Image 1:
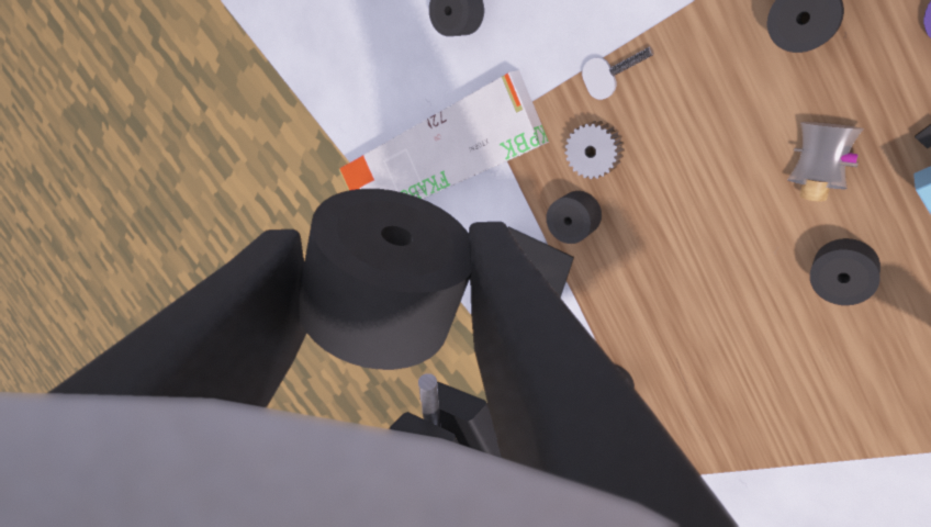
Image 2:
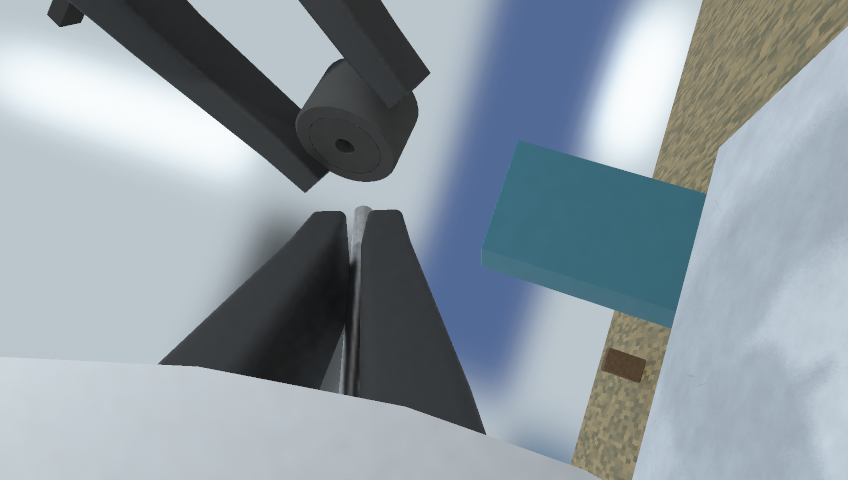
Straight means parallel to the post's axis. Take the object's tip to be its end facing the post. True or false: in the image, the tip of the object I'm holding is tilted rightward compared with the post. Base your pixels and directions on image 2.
False
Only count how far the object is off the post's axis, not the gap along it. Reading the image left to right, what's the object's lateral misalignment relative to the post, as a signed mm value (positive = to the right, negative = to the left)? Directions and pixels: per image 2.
-6.8 mm
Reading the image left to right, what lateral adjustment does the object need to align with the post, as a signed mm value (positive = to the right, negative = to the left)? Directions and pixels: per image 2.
+6.8 mm
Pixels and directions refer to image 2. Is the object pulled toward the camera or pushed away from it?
pushed
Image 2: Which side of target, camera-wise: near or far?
Far.
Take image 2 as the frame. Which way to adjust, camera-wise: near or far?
Near.
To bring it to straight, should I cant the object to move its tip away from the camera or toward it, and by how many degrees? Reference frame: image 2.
Tip toward the camera, 10.3°
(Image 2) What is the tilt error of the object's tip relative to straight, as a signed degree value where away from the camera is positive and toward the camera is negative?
+10.3°
